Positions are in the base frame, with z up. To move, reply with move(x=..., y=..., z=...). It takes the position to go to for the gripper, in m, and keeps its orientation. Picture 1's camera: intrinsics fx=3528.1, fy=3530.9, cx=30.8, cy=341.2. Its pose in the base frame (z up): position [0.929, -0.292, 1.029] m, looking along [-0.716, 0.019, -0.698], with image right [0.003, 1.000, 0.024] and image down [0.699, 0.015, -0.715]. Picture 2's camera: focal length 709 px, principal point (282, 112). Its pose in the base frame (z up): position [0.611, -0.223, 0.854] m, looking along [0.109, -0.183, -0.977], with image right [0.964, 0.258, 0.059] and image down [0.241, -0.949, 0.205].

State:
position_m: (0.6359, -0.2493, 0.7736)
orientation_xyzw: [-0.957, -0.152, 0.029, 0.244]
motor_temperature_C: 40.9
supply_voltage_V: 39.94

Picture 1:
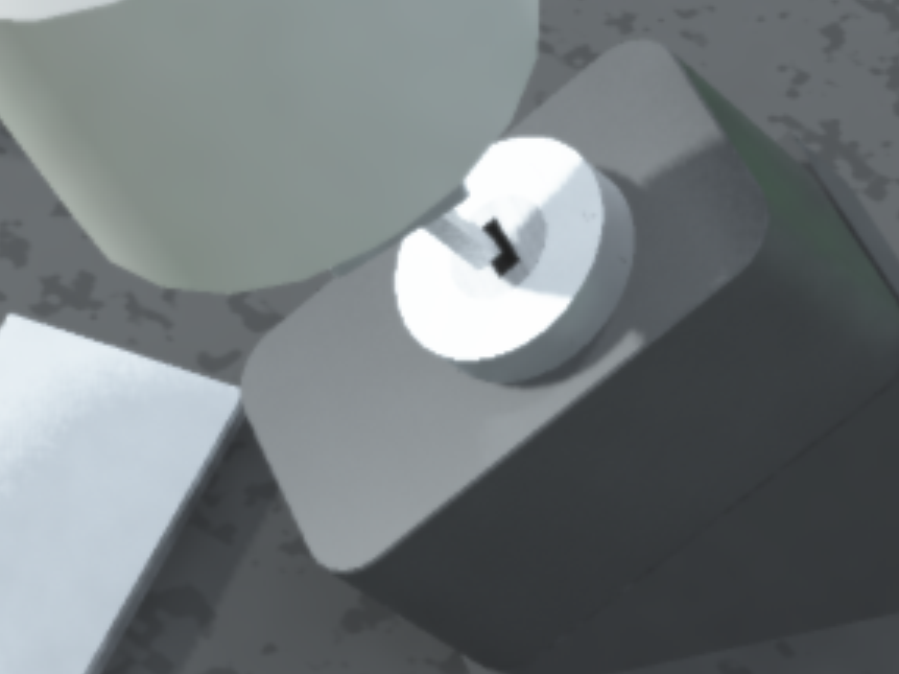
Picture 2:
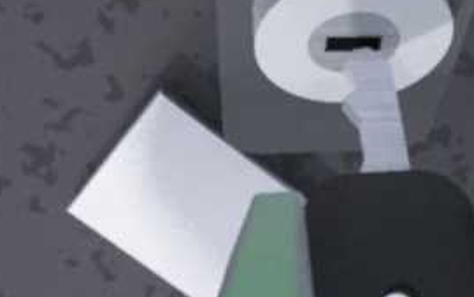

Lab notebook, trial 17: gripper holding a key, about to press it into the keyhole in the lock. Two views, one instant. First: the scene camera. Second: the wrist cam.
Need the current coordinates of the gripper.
(0.6359, -0.2493, 0.7736)

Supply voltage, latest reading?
39.94 V

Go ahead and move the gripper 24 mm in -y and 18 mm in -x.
move(x=0.6179, y=-0.2733, z=0.7736)
